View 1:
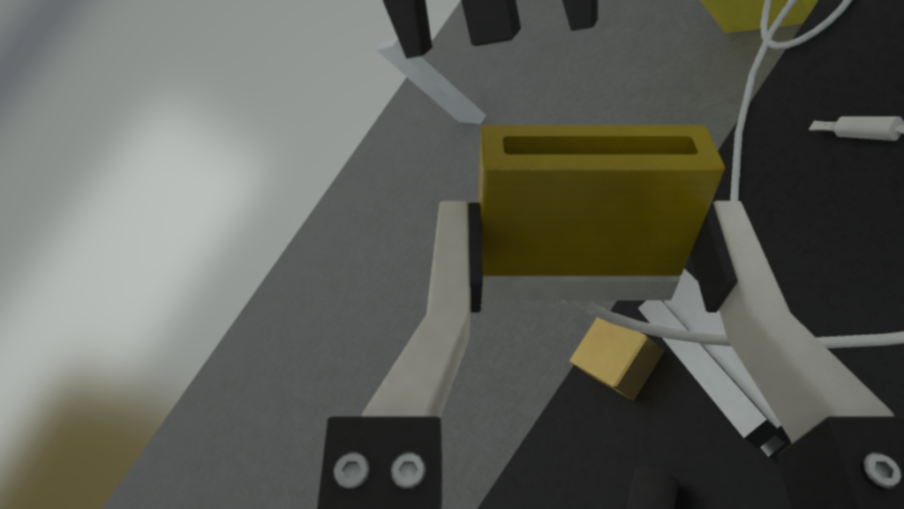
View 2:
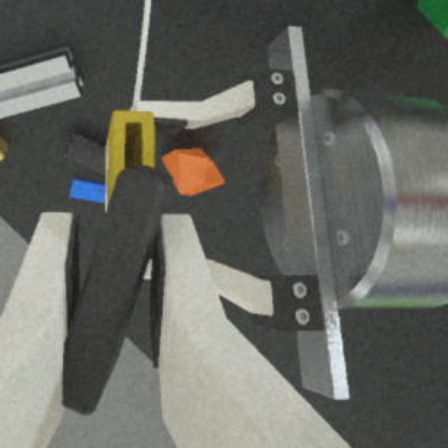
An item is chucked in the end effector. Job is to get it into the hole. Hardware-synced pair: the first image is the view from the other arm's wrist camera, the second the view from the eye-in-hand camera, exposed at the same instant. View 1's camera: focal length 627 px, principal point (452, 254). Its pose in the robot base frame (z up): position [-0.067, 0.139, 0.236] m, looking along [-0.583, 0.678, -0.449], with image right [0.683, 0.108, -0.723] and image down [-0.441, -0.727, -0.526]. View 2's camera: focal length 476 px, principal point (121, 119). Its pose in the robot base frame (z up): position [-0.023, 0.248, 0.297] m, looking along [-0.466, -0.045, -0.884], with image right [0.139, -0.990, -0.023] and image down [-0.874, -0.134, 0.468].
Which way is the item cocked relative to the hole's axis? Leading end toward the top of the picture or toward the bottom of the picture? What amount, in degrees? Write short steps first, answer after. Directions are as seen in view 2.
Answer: Leading end at (146, 237)
30 mm back along its center line: (126, 264)
If it were straight, that would be at (167, 225)
The difference has a component of 38.9 px toward the bottom of the picture
At about 5.29 px/mm, that's 38.9 / 5.29 = 7.4 mm
Its rear end leans asin(7.4 / 30) = 14° that way, so its leading end points toward the top of the picture
Answer: up, 14°
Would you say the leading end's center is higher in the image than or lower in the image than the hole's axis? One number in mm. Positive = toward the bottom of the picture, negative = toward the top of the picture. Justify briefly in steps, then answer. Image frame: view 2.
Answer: Leading end at (146, 237), hole at (133, 176)
Gap along the axis ≈ 21.5 mm
Pushed straight in, it lands at (137, 243)
Its miss has a component of 66.6 px toward the bottom of the picture
Scale that way ≈ 3.31 px/mm
Offset = 66.6 / 3.31 = 20.1 mm
Answer: +20.1
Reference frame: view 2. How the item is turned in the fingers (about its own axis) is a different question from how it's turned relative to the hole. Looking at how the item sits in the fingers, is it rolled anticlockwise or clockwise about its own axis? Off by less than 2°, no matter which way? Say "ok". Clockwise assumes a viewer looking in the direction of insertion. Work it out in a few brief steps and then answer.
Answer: Across its leading end, its midline runs from (137, 234) to (155, 240)
Square in the fingers, that would run from (137, 236) to (156, 237)
So it's rolled about 17° clockwise
Answer: clockwise
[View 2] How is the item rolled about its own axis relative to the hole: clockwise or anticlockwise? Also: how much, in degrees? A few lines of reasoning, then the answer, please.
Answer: Across its leading end, its midline runs from (137, 234) to (155, 240)
Matched to the hole, that would run from (137, 237) to (156, 237)
So it's rolled about 18° clockwise
Answer: clockwise, 18°
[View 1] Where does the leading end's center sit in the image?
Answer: (497, 39)
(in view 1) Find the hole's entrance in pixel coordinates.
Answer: (599, 145)
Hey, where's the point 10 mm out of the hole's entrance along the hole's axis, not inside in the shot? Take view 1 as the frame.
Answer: (609, 98)
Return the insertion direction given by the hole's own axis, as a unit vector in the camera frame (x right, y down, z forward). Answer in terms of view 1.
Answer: [0.00, 0.68, 0.73]
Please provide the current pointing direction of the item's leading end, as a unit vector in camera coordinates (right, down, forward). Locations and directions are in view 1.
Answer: [0.25, 0.83, 0.50]
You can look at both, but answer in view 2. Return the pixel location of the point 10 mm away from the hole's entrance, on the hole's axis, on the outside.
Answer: (137, 169)
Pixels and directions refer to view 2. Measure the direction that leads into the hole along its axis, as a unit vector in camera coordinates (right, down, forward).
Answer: [-0.09, 0.31, 0.95]
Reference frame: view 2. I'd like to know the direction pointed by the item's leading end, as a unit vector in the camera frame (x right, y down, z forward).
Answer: [0.18, 0.07, 0.98]
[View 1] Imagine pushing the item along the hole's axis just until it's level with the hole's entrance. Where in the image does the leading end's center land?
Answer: (490, 148)
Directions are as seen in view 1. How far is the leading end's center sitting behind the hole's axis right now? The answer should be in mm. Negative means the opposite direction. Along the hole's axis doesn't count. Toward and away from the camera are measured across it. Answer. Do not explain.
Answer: -4.5
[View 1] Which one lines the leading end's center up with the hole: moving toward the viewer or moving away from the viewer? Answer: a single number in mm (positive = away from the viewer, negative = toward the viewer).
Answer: +4.5
